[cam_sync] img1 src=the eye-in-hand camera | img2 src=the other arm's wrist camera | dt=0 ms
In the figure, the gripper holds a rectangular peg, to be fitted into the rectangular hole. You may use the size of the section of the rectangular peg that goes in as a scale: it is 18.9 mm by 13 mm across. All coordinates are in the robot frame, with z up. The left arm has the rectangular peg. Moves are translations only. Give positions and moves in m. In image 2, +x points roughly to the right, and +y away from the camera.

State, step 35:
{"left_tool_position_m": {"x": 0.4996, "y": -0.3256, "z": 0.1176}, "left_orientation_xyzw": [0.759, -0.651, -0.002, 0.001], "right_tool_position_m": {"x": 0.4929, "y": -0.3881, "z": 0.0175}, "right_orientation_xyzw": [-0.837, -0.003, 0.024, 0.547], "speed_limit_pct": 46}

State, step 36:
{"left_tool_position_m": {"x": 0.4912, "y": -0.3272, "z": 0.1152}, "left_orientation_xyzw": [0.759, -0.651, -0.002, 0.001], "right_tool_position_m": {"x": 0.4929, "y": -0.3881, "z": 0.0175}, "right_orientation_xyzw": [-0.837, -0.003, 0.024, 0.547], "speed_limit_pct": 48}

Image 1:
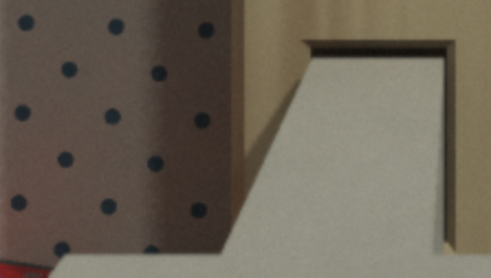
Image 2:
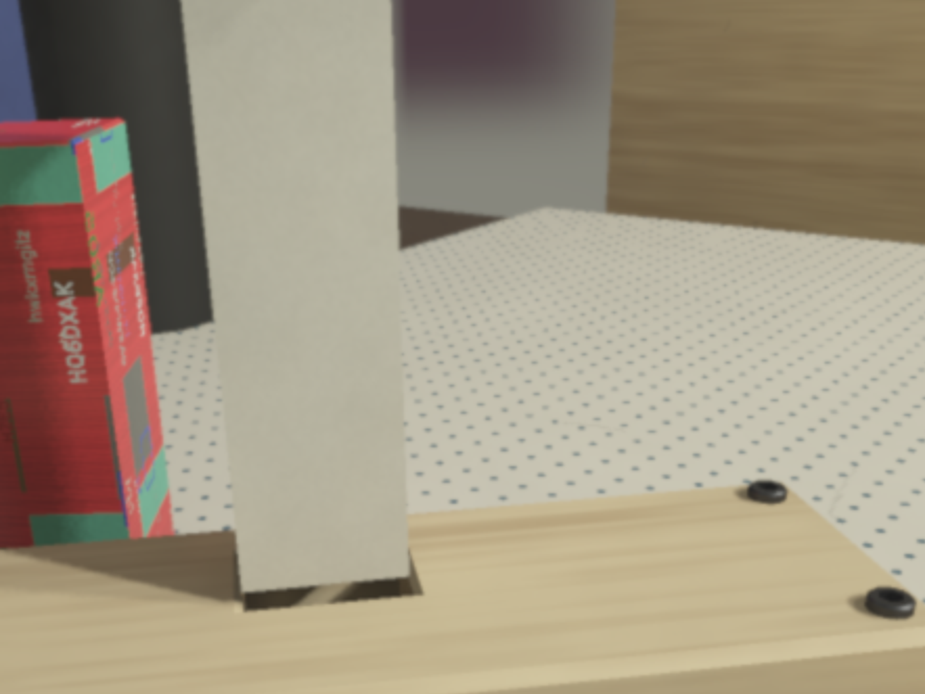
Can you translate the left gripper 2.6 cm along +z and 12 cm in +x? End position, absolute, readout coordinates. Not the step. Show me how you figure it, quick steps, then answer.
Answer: Now at {"x": 0.4912, "y": -0.3272, "z": 0.1152}
Move by {"x": 0.1200, "y": 0.0000, "z": 0.0260}
x: 0.4912 + 0.1200 = 0.6112
y: -0.3272 + 0.0000 = -0.3272
z: 0.1152 + 0.0260 = 0.1412
Answer: {"x": 0.6112, "y": -0.3272, "z": 0.1412}
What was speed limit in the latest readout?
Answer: 48%
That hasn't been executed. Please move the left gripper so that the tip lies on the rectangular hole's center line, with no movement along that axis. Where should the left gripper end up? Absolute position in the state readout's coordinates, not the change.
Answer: {"x": 0.4914, "y": -0.3271, "z": 0.1152}
